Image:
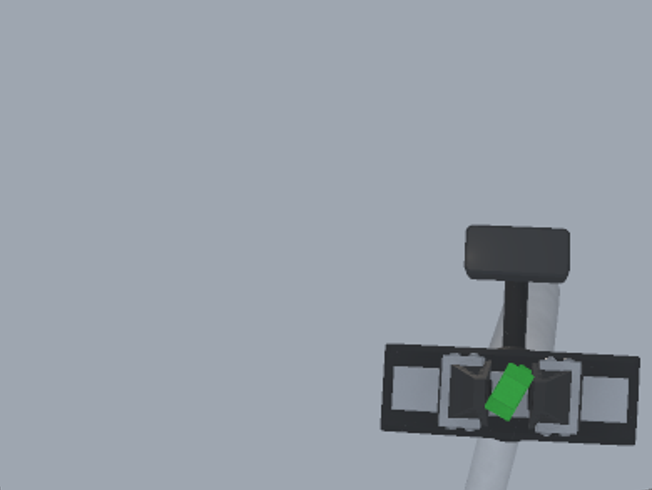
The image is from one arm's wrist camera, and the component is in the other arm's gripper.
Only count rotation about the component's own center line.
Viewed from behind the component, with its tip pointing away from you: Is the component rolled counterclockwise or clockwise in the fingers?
Counterclockwise
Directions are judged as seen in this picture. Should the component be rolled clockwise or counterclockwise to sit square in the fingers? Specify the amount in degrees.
27° counterclockwise
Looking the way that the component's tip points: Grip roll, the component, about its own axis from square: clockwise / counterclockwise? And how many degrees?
27° counterclockwise
